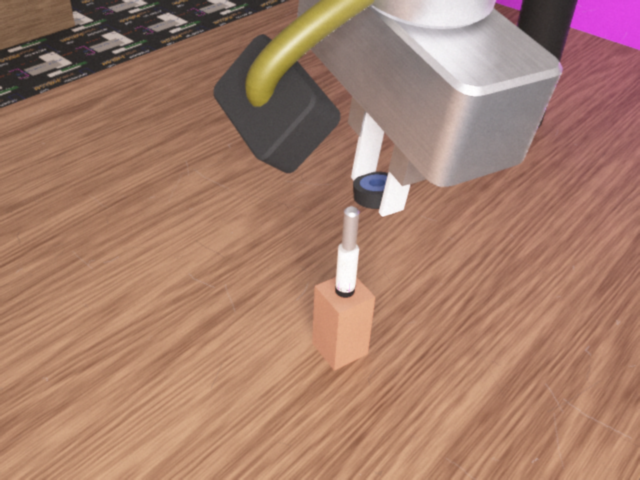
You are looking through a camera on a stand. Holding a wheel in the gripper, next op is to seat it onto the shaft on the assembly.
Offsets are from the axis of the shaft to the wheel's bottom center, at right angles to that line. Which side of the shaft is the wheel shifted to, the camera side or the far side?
The far side, 7.5 mm.
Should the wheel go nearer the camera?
Yes
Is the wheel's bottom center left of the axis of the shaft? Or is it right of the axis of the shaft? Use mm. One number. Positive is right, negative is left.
14.3
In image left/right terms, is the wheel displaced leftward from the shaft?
No
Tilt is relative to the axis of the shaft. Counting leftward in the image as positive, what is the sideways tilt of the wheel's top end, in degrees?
6°
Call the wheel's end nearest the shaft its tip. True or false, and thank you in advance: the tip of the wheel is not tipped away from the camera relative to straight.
True
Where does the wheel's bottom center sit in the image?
(377, 197)
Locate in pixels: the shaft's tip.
(351, 210)
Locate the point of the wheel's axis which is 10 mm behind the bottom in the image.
(377, 183)
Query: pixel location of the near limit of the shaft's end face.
(351, 213)
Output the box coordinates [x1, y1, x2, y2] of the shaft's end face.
[346, 206, 357, 213]
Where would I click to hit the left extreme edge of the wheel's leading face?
(353, 197)
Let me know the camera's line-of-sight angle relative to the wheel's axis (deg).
60
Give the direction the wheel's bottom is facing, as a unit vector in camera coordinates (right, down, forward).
[0.04, 0.83, 0.55]
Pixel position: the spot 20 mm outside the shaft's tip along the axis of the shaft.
(354, 183)
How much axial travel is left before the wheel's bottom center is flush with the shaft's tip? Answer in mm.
5.5 mm
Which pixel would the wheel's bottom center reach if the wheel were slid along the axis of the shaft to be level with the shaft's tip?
(376, 204)
